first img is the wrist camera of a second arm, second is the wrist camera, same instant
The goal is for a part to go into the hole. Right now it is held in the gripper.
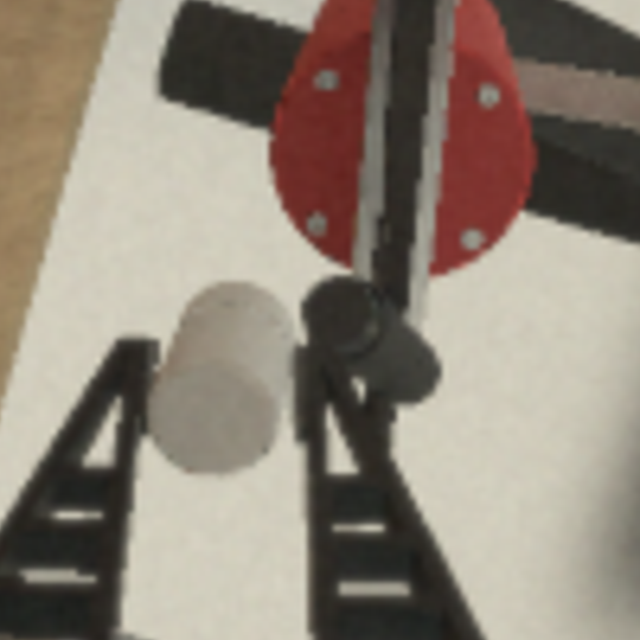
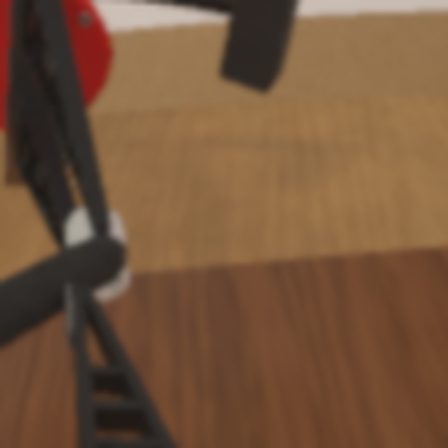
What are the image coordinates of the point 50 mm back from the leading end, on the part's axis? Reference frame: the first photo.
(399, 365)
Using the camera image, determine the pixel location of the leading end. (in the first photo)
(335, 311)
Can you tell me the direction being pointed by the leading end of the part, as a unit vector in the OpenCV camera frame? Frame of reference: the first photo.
[-0.31, -0.09, -0.95]
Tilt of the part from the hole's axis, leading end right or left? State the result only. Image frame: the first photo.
left
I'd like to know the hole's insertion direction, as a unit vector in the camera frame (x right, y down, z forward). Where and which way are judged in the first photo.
[-0.16, 0.45, -0.88]
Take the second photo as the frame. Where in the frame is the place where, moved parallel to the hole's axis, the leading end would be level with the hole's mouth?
(107, 234)
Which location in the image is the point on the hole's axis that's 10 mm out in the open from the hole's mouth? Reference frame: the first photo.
(246, 306)
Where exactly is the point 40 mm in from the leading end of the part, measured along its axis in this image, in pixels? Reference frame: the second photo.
(20, 302)
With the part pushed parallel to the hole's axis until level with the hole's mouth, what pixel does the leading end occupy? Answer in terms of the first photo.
(331, 340)
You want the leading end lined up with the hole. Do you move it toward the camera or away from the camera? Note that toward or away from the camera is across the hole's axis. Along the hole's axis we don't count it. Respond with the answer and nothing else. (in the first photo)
away
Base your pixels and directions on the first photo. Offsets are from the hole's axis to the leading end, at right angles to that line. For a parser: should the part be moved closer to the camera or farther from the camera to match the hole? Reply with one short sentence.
It should be moved farther from the camera.
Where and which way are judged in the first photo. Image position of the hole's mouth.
(237, 336)
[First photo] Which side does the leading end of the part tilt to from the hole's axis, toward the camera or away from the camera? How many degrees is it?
toward, 29 degrees
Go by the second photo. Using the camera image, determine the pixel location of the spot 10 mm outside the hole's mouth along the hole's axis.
(102, 298)
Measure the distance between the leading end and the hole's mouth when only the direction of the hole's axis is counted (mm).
9.5 mm
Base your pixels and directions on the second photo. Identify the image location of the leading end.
(110, 254)
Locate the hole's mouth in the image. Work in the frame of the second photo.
(100, 275)
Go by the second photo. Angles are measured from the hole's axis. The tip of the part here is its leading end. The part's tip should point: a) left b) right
a
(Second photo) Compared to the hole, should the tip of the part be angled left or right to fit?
Left.
